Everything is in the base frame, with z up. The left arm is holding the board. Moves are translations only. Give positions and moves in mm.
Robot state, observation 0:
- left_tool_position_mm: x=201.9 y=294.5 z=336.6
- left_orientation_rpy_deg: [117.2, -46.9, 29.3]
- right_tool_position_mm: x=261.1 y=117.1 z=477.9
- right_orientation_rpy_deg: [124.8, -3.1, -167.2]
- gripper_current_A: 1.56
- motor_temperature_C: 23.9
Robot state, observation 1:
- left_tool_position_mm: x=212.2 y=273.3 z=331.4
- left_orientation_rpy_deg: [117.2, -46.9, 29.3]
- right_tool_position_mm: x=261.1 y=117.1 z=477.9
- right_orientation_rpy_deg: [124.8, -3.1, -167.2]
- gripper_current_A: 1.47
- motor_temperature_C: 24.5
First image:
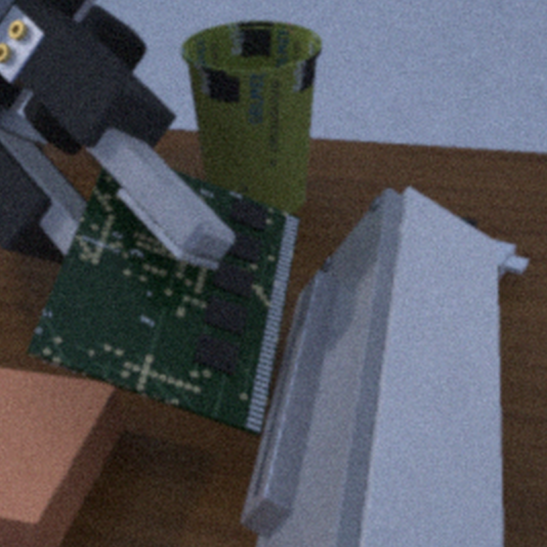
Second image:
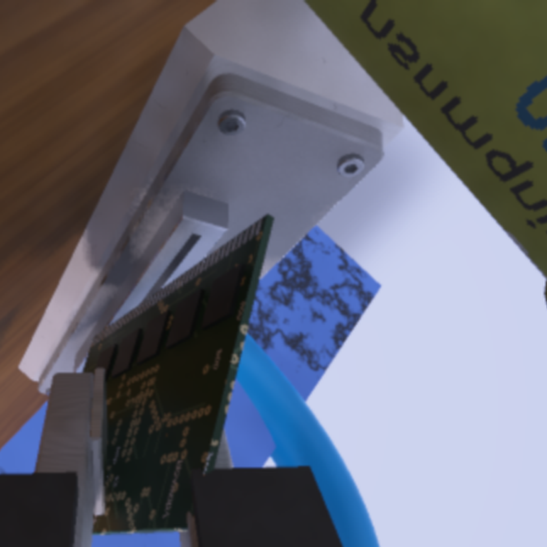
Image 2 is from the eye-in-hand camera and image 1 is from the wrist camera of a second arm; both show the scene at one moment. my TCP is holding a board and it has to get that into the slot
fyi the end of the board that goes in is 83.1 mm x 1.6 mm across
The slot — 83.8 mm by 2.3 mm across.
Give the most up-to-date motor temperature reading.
24.5 C
